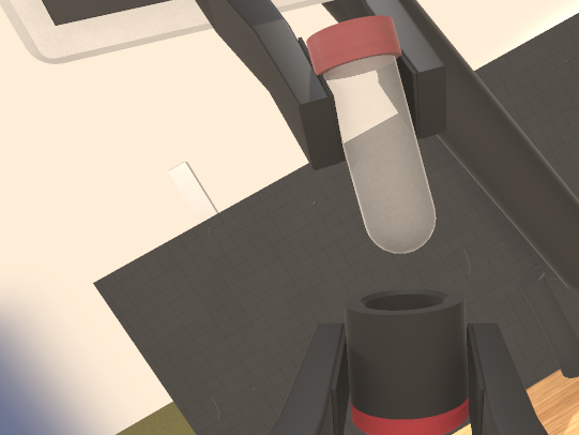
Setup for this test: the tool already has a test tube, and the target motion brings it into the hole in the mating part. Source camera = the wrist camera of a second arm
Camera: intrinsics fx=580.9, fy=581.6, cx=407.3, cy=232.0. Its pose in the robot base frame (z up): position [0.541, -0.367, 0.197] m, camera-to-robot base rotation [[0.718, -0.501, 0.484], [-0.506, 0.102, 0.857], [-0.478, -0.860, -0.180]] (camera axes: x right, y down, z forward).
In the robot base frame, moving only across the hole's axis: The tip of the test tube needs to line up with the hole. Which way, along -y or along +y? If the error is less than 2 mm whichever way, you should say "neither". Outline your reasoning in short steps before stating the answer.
Move right ≈ -1.5 mm, along [0.75, -0.51, -0.43]
Move farther from the camera ≈ 2.3 mm, along [0.53, 0.84, -0.07]
y: -1.5 × -0.51 + 2.3 × 0.84 = 2.7 mm
Final answer: +y
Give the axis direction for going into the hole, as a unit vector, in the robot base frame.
[-0.40, 0.18, -0.90]
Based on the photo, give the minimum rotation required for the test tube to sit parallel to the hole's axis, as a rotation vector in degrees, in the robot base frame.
[6, 10, -1]
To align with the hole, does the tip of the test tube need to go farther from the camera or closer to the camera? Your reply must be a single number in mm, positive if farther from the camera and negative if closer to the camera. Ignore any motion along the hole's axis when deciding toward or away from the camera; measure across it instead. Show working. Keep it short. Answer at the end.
Leading end at (409, 251), hole at (404, 298)
Gap along the axis ≈ 9.7 mm
Pushed straight in, it lands at (411, 301)
Its miss has a component of 2.8 px closer to the camera
Scale that way ≈ 1.2 px/mm
Offset = 2.8 / 1.2 = 2.3 mm
Final answer: 2.3
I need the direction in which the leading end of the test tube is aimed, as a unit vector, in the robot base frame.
[-0.24, 0.07, -0.97]
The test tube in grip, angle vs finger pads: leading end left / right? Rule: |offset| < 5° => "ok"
ok
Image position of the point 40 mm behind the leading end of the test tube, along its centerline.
(352, 42)
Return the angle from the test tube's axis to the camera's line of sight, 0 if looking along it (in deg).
82°
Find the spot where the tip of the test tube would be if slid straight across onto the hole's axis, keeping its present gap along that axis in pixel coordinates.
(401, 250)
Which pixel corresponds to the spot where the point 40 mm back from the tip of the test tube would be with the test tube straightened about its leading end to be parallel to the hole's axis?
(397, 35)
